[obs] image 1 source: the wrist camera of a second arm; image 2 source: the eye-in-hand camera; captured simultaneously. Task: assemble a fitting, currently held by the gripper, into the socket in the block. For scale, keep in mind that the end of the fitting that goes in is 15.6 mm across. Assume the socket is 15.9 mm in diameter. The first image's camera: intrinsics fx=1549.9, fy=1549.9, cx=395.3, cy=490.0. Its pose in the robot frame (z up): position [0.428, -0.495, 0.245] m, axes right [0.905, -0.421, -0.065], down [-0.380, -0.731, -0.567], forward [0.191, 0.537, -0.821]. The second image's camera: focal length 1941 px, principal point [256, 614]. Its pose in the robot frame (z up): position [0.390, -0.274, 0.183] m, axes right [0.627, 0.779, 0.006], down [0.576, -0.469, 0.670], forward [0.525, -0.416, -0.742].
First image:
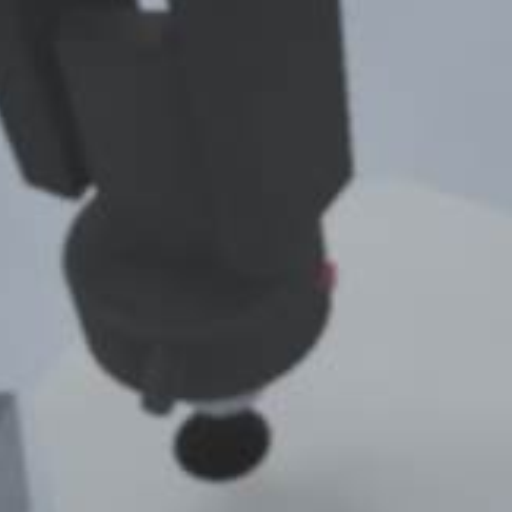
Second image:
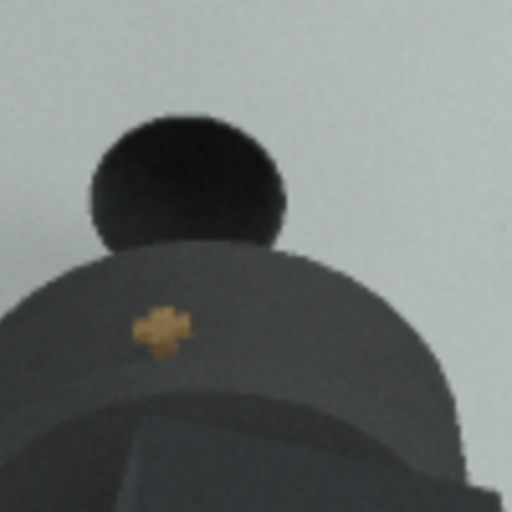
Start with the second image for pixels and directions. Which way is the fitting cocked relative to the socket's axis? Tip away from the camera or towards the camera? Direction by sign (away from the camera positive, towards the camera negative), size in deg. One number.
0

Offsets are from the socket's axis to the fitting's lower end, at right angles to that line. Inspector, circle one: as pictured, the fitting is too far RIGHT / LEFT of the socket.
Right

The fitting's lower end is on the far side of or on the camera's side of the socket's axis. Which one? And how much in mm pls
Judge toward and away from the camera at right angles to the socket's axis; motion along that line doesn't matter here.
Far side, 2.4 mm

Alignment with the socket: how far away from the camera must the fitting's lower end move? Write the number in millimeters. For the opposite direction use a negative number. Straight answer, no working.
-2.4

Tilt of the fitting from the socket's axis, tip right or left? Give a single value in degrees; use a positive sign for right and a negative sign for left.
-1

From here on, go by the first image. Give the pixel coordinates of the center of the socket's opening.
[222, 441]

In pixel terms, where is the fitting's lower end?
[223, 379]

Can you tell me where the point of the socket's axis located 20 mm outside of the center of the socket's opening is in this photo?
[202, 368]

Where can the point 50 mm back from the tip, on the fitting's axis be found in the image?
[171, 146]

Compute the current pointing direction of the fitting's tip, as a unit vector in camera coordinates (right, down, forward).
[0.05, 0.58, 0.81]

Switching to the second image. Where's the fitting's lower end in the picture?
[202, 330]

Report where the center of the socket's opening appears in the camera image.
[187, 204]

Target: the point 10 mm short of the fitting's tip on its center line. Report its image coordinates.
[203, 402]

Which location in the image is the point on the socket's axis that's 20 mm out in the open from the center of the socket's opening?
[182, 332]

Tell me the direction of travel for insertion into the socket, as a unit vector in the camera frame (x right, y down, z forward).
[-0.01, -0.67, 0.74]

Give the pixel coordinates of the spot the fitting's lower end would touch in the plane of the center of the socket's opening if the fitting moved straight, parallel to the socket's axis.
[204, 228]

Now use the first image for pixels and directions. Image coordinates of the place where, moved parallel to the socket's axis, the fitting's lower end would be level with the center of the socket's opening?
[238, 437]
